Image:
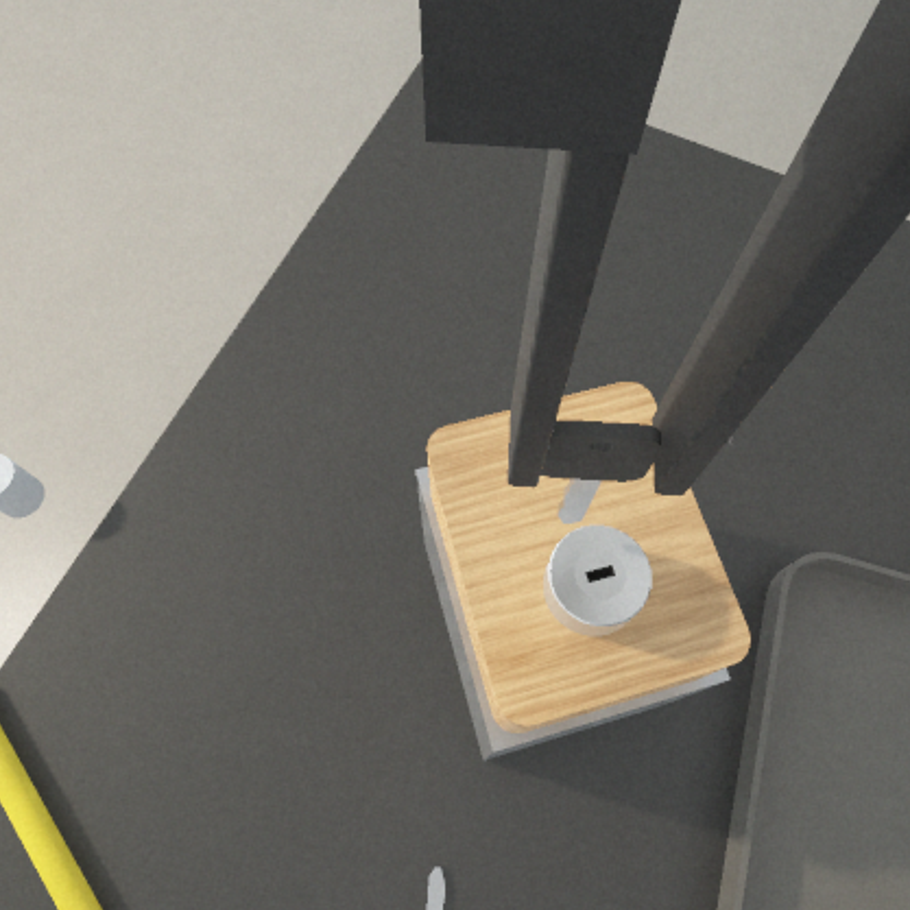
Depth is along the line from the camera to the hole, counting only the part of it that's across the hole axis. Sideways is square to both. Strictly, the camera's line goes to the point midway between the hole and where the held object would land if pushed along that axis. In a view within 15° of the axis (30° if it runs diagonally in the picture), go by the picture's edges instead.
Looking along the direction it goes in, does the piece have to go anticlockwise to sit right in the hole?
Yes
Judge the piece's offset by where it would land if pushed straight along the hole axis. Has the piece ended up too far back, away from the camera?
Yes
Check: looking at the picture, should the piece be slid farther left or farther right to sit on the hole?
Farther right
